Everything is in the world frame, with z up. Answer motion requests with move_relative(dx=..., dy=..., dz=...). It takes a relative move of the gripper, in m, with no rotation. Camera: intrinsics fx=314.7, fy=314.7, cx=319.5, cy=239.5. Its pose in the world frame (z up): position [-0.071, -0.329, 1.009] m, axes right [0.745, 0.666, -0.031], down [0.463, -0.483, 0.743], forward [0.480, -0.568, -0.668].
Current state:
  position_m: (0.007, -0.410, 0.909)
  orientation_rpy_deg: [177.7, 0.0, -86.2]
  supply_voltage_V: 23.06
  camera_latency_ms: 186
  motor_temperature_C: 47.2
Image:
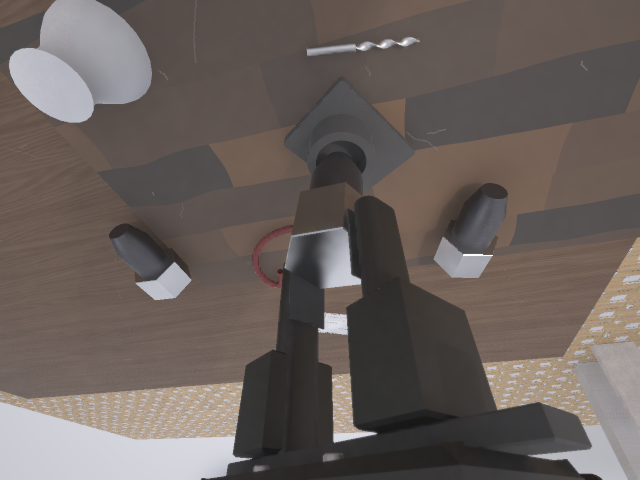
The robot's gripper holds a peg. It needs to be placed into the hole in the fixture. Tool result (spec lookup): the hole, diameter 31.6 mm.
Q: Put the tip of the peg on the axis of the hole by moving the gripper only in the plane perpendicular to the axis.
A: move_relative(dx=0.002, dy=0.000, dz=0.000)
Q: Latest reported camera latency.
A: 186 ms
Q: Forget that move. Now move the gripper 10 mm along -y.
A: move_relative(dx=0.000, dy=-0.010, dz=0.000)
